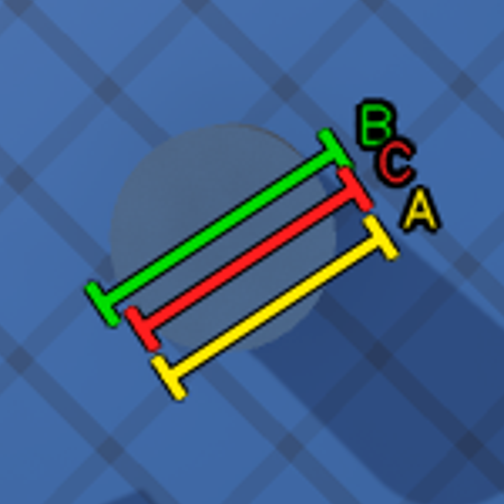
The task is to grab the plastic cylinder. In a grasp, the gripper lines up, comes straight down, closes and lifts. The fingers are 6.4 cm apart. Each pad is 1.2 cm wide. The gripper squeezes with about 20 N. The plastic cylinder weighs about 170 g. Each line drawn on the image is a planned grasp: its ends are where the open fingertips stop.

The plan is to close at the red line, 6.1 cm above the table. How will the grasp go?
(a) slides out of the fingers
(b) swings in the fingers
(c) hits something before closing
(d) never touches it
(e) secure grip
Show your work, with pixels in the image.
Open fingertips: (142, 328) and (355, 188)
Way in: clear.
The fingers overlap it by 2.6 cm from their tips.
Width at the pads: 5.1 cm
Once gripped, the pads press on it about 10° from head-on.
Weight: about 170 g
Center of mass: (228, 223), 0.9 cm horizontally from the middle of where it's gripped
The pads can hold that.
Answer: e
